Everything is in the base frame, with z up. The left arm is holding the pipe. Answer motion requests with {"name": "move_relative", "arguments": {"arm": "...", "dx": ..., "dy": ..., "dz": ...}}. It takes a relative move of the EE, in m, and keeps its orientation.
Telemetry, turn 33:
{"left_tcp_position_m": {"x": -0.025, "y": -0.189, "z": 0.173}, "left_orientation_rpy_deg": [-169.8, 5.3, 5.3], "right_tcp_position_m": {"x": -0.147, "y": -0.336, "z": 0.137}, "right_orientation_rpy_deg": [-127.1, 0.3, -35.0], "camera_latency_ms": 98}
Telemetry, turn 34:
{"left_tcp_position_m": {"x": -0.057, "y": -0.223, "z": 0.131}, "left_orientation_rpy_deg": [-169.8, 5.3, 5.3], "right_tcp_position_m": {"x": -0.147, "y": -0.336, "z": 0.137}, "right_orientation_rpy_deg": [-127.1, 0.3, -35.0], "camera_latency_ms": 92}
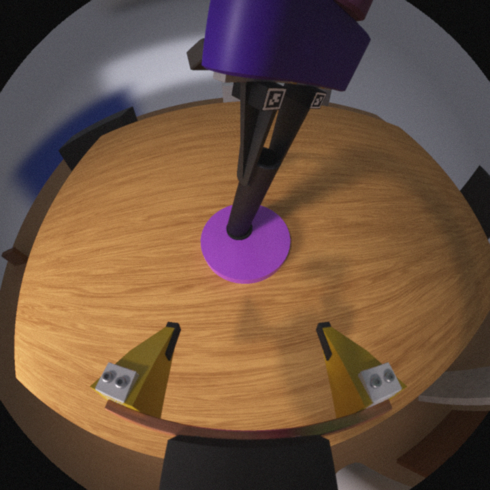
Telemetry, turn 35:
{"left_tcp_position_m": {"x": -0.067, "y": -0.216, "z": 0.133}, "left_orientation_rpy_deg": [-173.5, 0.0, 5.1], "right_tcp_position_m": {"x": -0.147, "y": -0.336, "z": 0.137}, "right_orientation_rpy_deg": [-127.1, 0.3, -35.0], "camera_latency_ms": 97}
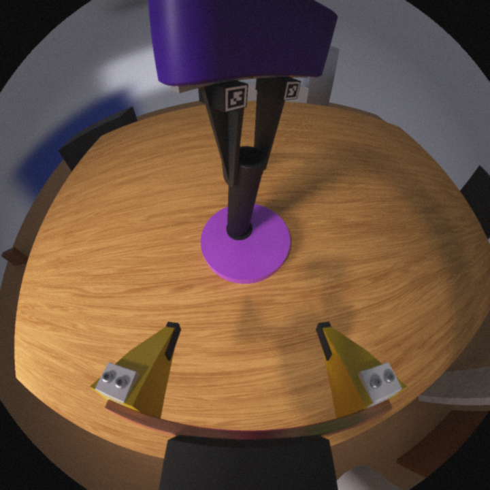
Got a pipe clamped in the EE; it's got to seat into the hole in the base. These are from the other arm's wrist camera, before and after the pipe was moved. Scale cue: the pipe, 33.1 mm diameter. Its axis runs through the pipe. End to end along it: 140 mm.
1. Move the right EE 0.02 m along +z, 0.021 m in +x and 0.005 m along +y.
{"name": "move_relative", "arguments": {"arm": "right", "dx": 0.021, "dy": 0.005, "dz": 0.020}}
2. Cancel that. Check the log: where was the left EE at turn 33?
{"x": -0.025, "y": -0.189, "z": 0.173}
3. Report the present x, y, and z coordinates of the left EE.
{"x": -0.067, "y": -0.216, "z": 0.133}
